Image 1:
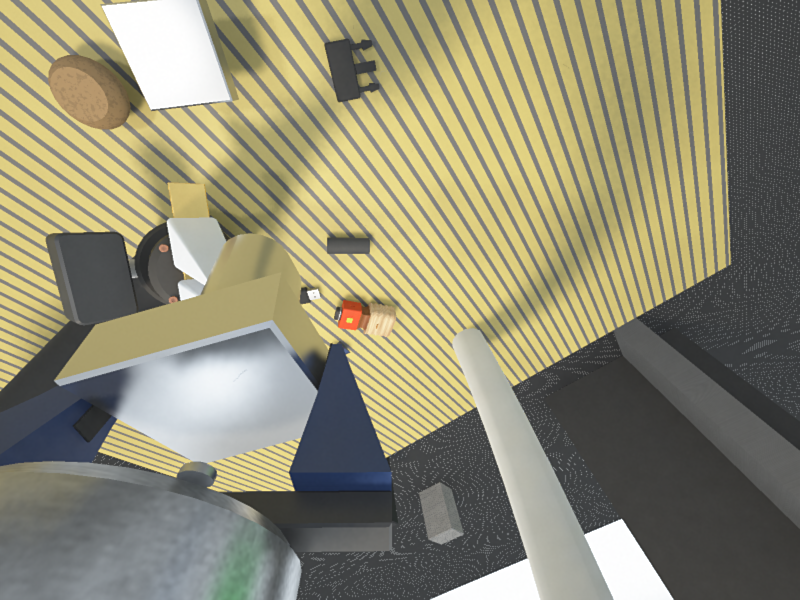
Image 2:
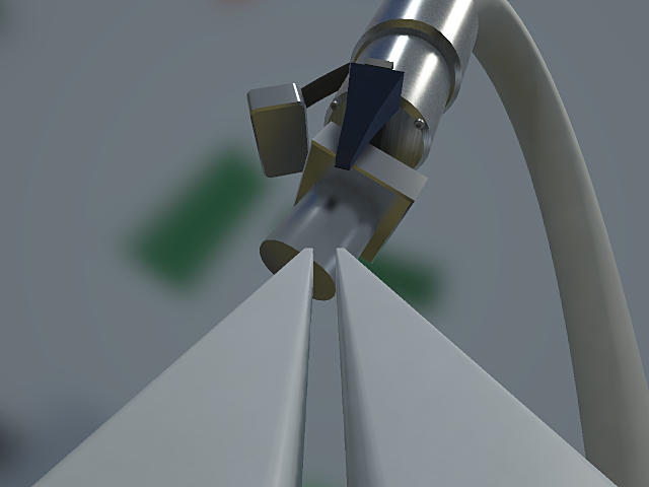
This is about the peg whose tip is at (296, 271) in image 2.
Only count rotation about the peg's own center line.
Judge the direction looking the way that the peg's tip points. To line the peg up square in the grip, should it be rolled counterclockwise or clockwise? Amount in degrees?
clockwise, 14°
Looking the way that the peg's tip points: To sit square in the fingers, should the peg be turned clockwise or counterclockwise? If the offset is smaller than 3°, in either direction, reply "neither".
clockwise
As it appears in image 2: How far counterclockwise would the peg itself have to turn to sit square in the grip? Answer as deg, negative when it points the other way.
+14
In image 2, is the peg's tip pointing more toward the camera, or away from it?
toward
